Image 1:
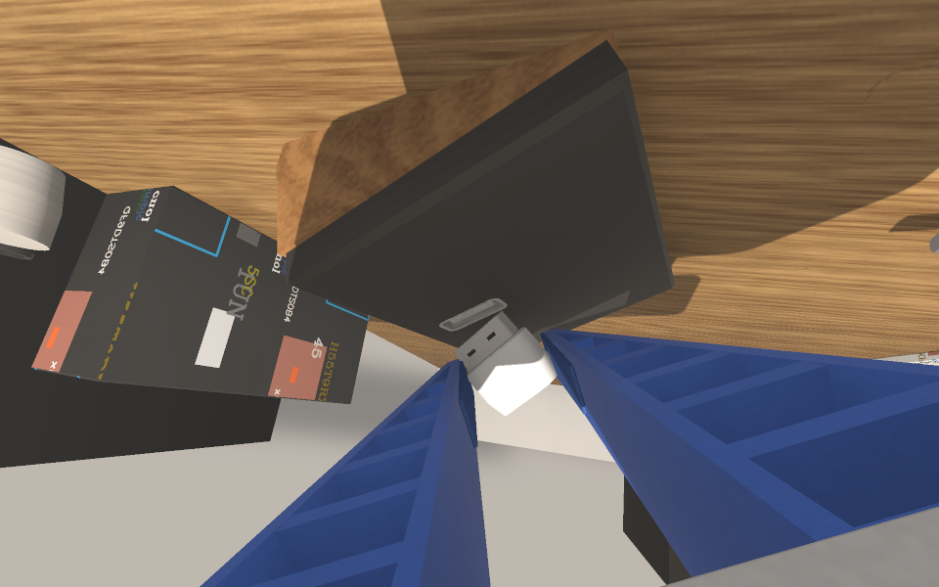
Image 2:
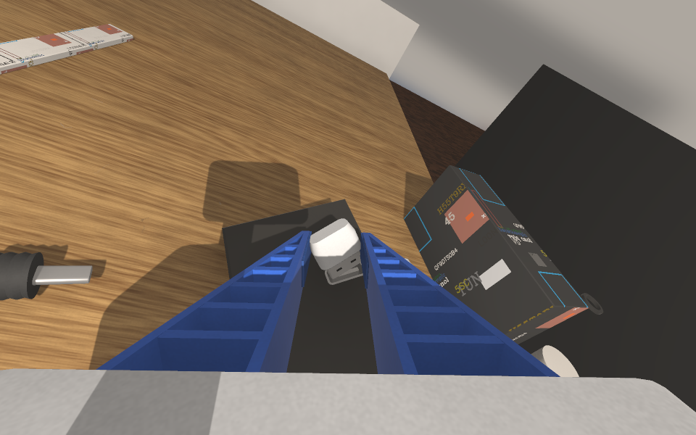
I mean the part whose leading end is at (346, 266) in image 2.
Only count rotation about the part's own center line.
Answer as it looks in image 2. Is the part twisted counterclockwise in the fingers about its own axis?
Yes
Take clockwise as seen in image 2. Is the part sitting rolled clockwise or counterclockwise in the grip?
Counterclockwise
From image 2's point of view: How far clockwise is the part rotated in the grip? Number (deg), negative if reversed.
-24
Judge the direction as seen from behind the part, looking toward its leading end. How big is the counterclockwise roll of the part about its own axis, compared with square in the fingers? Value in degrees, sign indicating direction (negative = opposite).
24
